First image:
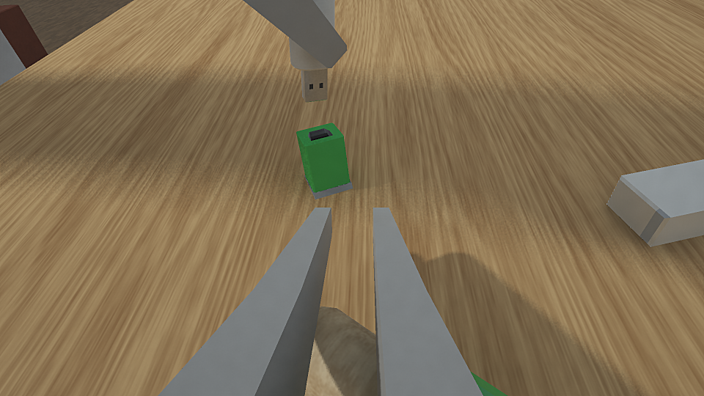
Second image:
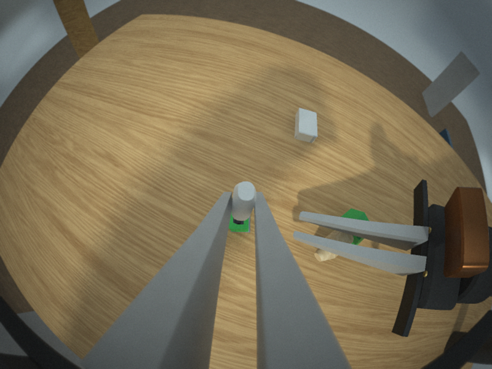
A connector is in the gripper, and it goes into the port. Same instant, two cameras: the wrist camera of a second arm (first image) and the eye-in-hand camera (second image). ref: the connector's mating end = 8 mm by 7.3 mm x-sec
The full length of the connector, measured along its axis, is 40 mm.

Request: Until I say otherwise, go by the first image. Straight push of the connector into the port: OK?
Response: No. Swing the connector's rear end 7° left and 6° away from the camera, pivoting on its tip. Move the connector 1.4 mm away from the camera. Then guide it straight in.
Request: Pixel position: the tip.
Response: [313, 96]
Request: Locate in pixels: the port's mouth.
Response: [319, 134]
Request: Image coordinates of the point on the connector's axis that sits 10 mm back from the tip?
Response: [312, 69]
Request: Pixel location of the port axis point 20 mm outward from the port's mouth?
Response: [310, 82]
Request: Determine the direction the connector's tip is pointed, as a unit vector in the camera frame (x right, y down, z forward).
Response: [-0.04, 0.77, 0.64]
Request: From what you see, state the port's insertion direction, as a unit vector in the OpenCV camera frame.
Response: [0.10, 0.82, 0.56]
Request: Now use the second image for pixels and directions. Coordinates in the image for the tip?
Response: [239, 214]
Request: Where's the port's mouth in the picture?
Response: [238, 218]
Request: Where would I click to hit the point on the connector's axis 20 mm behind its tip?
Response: [242, 204]
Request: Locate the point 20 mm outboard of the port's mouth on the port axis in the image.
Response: [236, 213]
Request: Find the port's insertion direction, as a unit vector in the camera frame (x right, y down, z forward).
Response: [0.02, 0.34, 0.94]
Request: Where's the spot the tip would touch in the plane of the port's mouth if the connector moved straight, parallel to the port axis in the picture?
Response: [240, 218]
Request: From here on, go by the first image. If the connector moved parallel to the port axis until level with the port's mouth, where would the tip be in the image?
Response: [320, 135]
